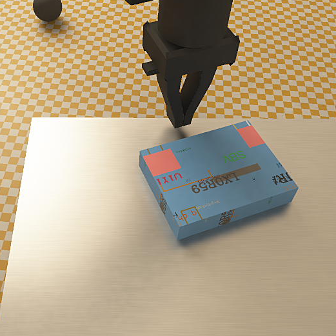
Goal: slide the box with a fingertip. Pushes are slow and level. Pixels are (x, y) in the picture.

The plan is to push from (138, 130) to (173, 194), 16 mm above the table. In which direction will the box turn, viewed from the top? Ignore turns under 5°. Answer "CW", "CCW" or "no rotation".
CCW
